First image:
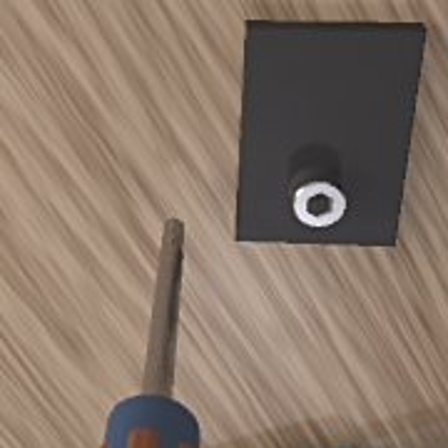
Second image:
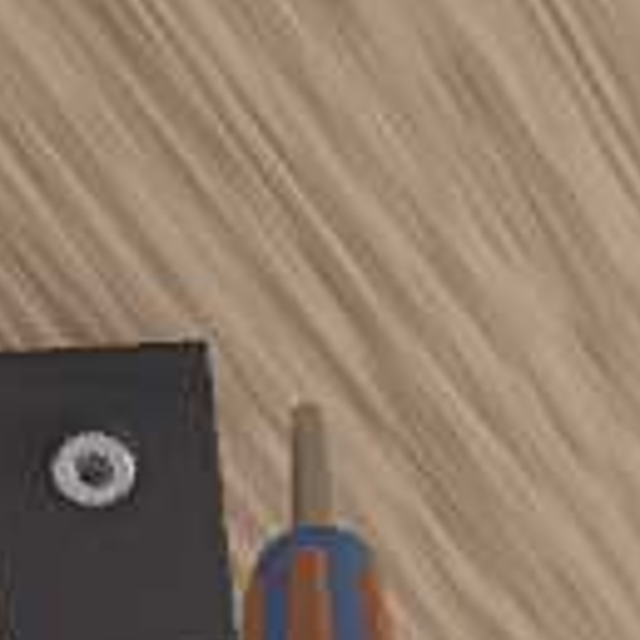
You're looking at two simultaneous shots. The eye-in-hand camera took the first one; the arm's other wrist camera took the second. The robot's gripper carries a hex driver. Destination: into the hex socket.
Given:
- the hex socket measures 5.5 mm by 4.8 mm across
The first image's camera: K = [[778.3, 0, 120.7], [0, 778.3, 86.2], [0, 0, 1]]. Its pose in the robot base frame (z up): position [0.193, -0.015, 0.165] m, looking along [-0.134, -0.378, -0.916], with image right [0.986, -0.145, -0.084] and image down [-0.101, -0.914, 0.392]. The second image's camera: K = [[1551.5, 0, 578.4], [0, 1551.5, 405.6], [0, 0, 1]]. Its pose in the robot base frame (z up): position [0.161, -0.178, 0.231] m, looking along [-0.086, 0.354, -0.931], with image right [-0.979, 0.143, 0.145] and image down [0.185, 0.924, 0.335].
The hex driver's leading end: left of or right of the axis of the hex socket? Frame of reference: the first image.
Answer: left

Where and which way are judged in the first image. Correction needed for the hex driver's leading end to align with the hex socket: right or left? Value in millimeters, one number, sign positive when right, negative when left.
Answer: +30

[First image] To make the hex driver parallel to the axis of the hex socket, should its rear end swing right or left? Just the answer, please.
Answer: right

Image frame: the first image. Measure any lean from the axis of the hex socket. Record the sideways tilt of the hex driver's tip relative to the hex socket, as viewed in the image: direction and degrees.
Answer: Right, 2°

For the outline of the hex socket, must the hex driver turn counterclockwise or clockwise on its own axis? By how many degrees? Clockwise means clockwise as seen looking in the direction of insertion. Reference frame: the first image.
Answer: Unclear from this view: probably between 7° clockwise and 22° counterclockwise. I'd look again from closer, or from another side.

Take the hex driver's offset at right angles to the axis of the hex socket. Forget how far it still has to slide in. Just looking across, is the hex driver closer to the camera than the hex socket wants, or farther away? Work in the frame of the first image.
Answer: farther away

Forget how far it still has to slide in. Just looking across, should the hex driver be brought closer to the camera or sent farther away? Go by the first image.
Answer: closer
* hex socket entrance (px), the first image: (319, 205)
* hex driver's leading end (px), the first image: (174, 226)
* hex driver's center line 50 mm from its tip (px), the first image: (155, 410)
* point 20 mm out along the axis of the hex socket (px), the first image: (336, 264)
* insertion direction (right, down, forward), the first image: [0.08, -0.39, 0.92]
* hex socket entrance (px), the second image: (92, 471)
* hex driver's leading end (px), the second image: (307, 416)
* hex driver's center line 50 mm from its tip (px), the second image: (315, 569)
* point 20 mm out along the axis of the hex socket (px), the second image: (69, 530)
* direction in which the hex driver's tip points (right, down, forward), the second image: [-0.18, -0.33, 0.93]
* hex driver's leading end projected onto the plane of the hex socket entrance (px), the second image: (307, 415)
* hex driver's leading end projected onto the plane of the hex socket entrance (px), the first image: (174, 225)

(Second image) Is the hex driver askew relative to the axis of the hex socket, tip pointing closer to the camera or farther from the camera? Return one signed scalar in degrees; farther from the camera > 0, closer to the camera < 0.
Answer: +1
